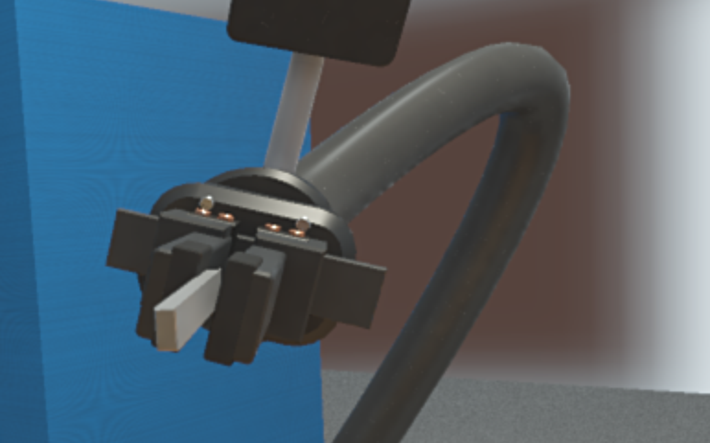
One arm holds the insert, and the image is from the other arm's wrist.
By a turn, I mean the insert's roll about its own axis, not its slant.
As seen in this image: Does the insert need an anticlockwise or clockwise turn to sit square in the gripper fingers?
Clockwise
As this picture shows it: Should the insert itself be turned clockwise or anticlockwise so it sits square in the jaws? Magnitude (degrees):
Clockwise, 17 degrees
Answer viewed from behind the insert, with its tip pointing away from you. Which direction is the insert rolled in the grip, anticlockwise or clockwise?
Clockwise
